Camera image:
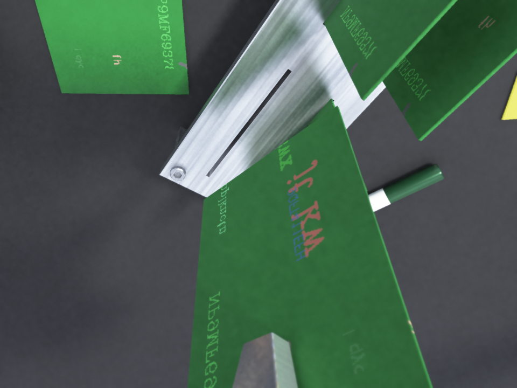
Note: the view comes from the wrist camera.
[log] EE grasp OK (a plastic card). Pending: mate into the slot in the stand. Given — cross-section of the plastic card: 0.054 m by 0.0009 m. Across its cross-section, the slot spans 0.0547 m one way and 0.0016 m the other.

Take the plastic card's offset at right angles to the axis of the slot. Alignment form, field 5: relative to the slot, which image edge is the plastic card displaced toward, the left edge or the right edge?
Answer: Right edge
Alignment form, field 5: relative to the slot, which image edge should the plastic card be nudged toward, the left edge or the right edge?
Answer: Left edge
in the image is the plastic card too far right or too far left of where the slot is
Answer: too far right
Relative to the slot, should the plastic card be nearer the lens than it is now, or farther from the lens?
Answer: Farther
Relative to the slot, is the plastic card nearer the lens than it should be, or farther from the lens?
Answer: Nearer
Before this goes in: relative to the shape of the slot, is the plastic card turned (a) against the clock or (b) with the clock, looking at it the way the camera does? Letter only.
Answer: b
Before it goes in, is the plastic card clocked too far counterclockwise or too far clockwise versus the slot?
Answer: clockwise
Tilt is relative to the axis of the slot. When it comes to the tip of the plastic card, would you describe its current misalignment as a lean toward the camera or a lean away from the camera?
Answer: Toward
